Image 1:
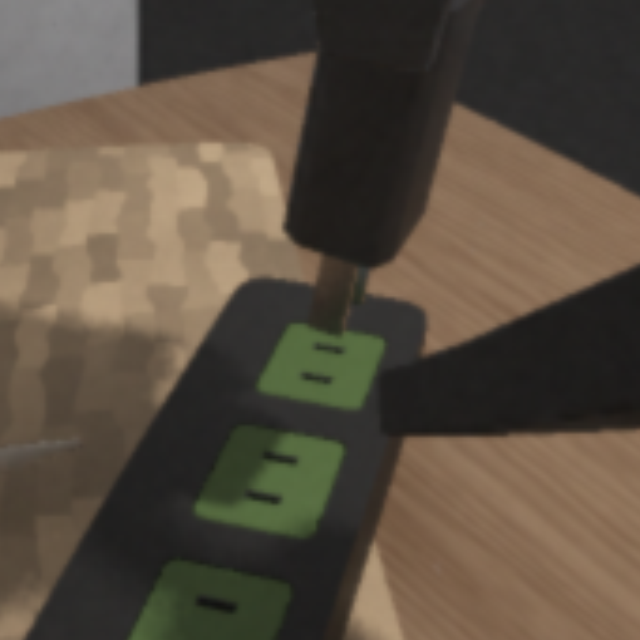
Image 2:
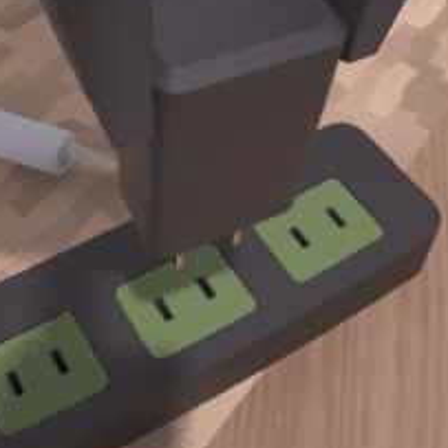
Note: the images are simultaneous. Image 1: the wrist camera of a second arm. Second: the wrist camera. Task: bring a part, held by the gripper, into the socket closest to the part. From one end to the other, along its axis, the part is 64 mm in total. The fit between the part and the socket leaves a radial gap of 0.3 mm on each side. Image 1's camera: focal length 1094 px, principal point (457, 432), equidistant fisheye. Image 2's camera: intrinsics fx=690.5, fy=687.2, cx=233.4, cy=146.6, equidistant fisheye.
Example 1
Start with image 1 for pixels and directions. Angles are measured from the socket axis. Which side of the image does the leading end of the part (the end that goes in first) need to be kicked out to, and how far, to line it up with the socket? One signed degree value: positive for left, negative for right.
-7°
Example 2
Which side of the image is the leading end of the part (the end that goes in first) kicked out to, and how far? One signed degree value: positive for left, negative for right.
7°
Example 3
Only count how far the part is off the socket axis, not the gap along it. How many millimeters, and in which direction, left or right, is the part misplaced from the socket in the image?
10.9 mm, right
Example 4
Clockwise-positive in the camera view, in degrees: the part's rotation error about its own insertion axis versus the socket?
4°
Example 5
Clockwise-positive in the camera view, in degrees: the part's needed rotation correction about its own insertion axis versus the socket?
-4°
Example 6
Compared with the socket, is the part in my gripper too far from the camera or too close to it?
It's too close to the camera.
